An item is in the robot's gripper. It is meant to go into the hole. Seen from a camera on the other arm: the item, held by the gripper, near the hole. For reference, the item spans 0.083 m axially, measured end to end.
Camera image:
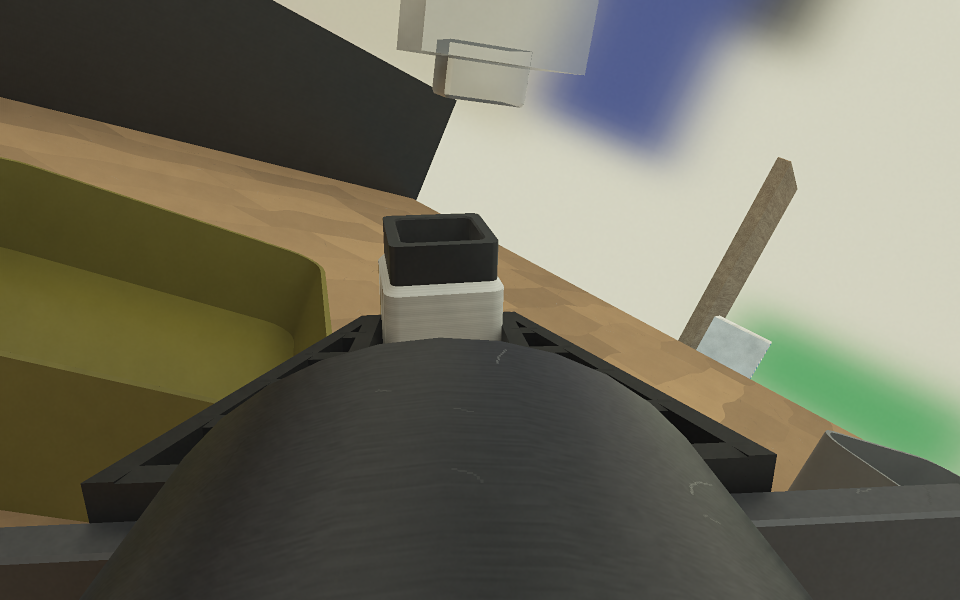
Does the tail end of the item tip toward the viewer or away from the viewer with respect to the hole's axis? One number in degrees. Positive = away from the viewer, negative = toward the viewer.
3

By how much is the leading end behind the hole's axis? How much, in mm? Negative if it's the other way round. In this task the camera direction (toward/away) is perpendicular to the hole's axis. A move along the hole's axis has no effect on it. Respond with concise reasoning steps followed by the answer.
Leading end at [476, 100], hole at [437, 228]
Gap along the axis ≈ 27.0 mm
Pushed straight in, it lands at [473, 224]
Its miss has a component of 4.5 px away from the viewer
Scale that way ≈ 1.29 px/mm
Offset = 4.5 / 1.29 = 3.5 mm
Answer: 3.5

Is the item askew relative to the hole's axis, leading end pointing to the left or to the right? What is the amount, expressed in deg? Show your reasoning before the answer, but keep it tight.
Leading end at [476, 100]
10 mm back along its center line: [482, 48]
If it were straight, that would be at [477, 48]
The difference has a component of 5.6 px to the right
At about 4.91 px/mm, that's 5.6 / 4.91 = 1.1 mm
Its tail end leans asin(1.1 / 10) = 6° that way, so its leading end points to the left
Answer: left, 6°
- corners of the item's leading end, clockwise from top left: [432, 92], [501, 101], [522, 108], [446, 97]
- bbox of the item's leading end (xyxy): [432, 92, 522, 108]
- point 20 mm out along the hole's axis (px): [437, 136]
